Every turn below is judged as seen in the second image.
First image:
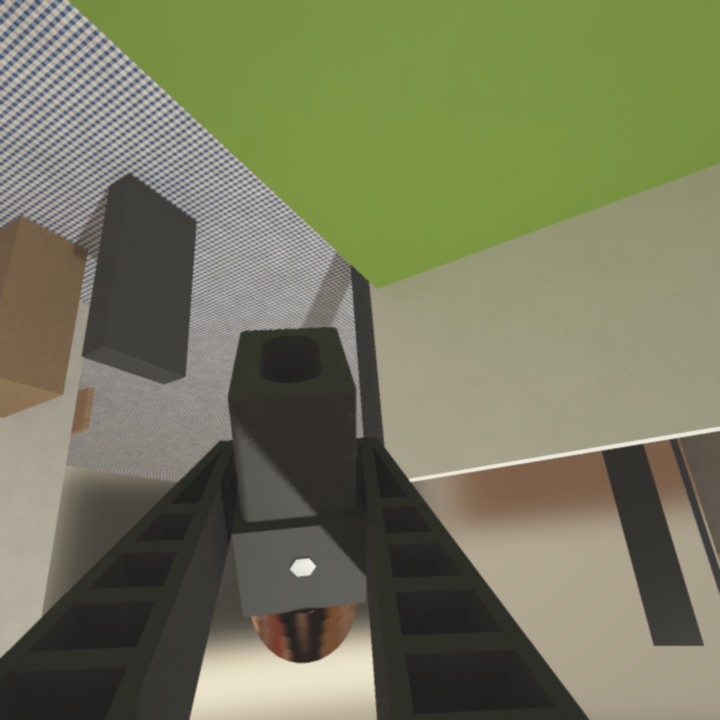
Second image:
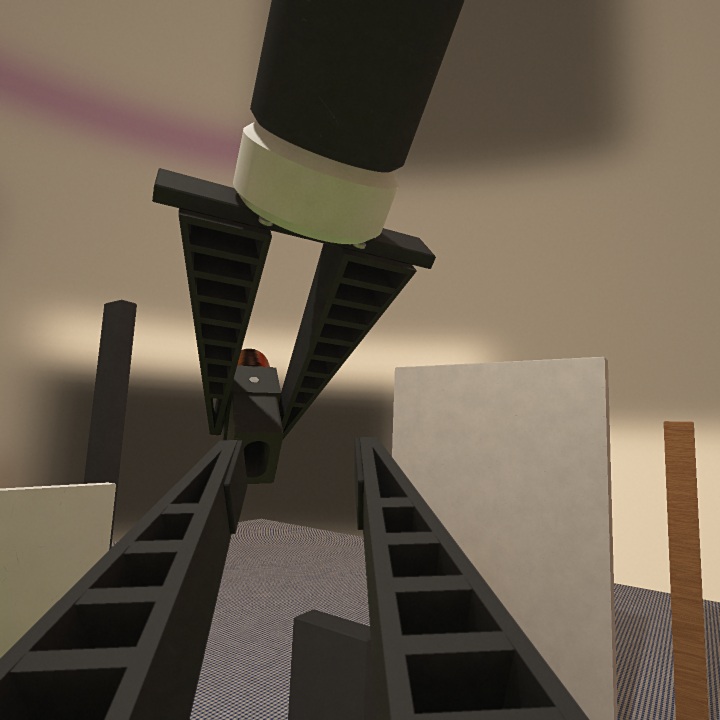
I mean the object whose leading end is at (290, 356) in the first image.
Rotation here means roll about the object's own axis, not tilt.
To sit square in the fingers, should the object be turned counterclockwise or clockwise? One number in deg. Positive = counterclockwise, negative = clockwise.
-6
